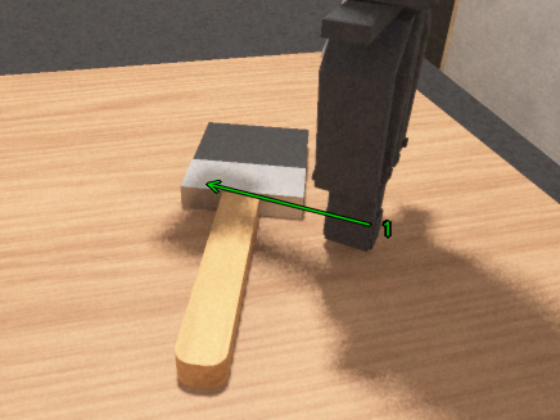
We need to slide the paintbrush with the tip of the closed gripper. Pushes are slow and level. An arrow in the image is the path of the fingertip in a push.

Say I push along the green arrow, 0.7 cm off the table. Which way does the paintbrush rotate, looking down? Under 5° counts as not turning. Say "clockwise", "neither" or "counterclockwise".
counterclockwise
